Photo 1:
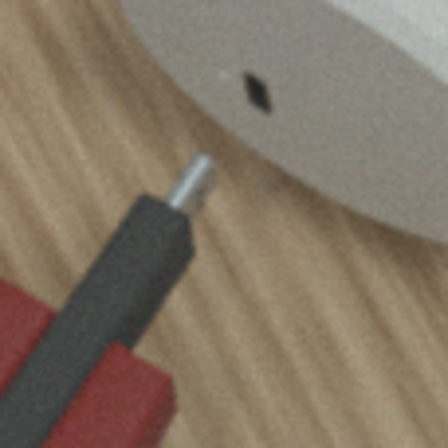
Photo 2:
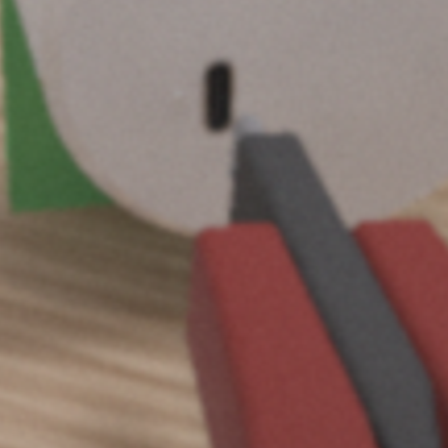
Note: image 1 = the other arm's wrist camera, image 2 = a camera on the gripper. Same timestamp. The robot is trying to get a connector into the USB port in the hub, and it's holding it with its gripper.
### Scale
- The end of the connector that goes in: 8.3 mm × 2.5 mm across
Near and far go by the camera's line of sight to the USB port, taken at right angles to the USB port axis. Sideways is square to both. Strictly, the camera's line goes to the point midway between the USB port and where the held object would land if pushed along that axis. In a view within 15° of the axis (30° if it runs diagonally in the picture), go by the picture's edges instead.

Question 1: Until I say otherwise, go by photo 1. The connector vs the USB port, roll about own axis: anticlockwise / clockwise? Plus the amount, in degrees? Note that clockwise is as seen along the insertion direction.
4 degrees clockwise
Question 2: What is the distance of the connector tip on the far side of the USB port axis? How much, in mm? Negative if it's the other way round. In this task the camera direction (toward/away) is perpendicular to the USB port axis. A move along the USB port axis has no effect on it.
0.0
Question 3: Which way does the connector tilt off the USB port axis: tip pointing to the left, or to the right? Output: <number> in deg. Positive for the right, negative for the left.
0
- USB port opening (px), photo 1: (257, 92)
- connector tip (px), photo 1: (206, 168)
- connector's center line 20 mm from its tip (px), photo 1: (101, 325)
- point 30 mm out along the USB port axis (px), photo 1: (101, 323)
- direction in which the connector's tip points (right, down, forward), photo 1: [0.49, -0.79, 0.36]
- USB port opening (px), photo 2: (218, 97)
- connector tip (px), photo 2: (243, 147)
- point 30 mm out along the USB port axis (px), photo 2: (299, 263)
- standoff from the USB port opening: 10.1 mm
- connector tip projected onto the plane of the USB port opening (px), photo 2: (218, 97)
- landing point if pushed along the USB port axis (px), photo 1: (257, 92)
